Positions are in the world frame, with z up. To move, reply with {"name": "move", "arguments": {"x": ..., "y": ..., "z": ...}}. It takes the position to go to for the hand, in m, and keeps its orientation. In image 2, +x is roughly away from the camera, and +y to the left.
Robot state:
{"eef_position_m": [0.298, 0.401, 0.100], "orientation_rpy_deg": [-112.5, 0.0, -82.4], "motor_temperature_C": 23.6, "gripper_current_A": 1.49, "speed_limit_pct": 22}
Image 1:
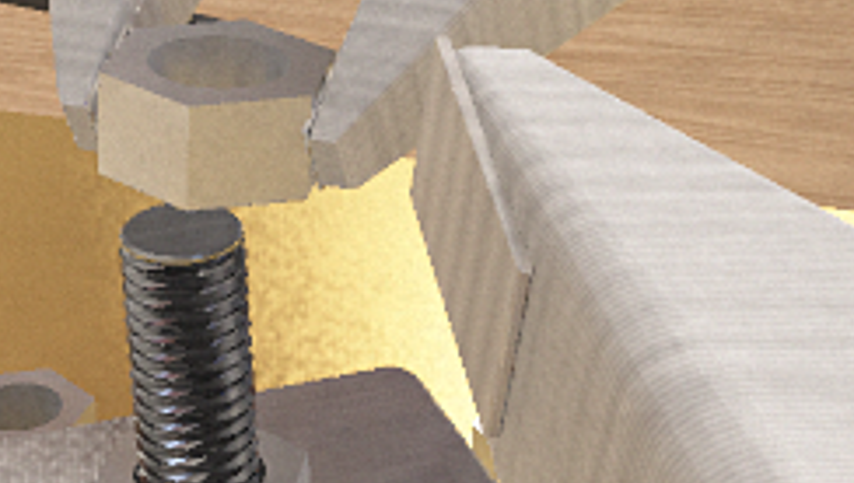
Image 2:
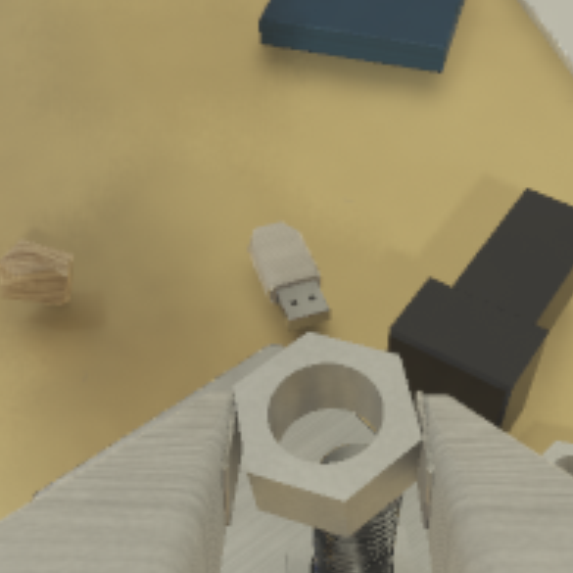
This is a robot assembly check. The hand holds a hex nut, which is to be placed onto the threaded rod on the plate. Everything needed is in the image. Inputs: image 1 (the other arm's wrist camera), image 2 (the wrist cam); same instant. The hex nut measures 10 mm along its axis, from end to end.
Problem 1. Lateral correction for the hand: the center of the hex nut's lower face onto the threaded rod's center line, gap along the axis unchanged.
{"name": "move", "arguments": {"x": 0.299, "y": 0.397, "z": 0.100}}
